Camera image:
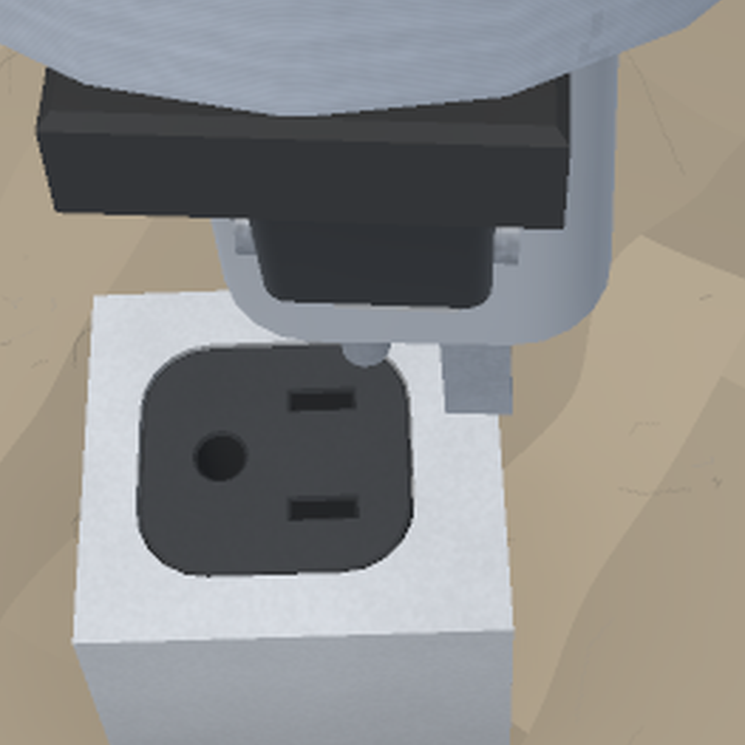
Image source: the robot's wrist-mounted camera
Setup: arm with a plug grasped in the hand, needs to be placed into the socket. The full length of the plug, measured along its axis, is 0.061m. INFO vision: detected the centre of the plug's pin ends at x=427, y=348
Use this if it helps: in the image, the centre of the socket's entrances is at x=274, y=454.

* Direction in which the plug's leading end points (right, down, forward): [0.09, 0.63, 0.77]
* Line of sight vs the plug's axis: 29.2°
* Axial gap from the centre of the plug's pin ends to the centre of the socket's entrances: 27.7 mm
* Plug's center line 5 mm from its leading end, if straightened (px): x=426, y=322
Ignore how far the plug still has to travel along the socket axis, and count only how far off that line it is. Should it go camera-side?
No.
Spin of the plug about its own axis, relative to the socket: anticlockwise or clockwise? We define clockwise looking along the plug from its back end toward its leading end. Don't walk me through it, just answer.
Clockwise
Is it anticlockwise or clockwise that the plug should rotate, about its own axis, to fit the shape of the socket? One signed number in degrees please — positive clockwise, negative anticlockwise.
-4.5
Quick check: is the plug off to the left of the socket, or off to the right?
It's off to the right.
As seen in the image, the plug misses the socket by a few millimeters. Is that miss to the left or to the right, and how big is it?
To the right, 16.5 mm
